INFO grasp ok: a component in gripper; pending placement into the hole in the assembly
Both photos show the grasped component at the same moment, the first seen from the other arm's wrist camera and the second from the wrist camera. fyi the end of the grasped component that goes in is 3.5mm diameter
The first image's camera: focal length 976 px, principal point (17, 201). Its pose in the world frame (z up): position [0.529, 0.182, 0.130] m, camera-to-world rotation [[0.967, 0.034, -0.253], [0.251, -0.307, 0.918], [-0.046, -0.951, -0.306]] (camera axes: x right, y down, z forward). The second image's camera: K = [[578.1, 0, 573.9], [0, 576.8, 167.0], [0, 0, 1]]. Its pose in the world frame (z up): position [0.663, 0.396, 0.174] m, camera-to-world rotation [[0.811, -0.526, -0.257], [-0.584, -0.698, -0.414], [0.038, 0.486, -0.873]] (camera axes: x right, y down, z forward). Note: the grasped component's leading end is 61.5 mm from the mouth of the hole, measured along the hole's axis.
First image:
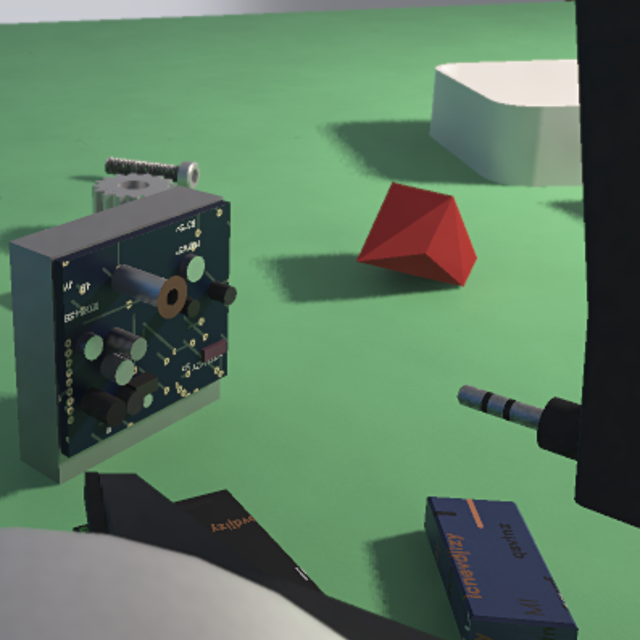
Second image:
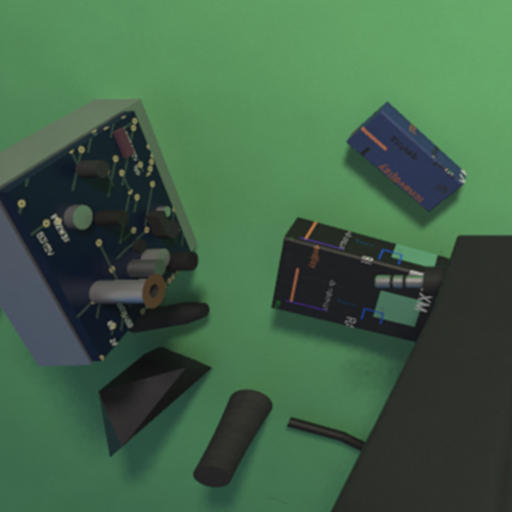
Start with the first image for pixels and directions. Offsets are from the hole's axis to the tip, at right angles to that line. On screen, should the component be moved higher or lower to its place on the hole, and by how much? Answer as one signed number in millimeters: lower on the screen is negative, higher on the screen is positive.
-2 mm
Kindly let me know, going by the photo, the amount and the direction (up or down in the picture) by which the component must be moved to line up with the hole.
Down, 2 mm
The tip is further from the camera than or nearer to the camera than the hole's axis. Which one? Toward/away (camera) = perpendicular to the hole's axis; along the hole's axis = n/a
Further
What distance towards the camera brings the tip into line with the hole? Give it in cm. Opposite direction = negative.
+0.1
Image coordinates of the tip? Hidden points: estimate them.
(461, 393)
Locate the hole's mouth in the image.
(172, 297)
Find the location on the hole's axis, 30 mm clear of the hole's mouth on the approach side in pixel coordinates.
(292, 341)
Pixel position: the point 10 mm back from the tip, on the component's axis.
(522, 414)
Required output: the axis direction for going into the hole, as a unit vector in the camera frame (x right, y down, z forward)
[-0.64, -0.21, 0.74]
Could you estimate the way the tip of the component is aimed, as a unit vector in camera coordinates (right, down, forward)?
[-0.63, -0.17, 0.75]
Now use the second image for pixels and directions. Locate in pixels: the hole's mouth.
(154, 290)
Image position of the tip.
(376, 281)
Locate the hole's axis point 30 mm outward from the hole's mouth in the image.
(263, 288)
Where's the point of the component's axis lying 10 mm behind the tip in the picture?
(412, 281)
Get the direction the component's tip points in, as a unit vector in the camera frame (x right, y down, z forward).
[-1.00, 0.00, 0.00]
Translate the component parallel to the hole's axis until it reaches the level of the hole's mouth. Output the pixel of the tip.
(149, 286)
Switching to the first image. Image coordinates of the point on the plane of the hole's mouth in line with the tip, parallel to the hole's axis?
(178, 291)
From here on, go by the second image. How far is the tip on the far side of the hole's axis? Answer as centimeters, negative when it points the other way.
-0.2
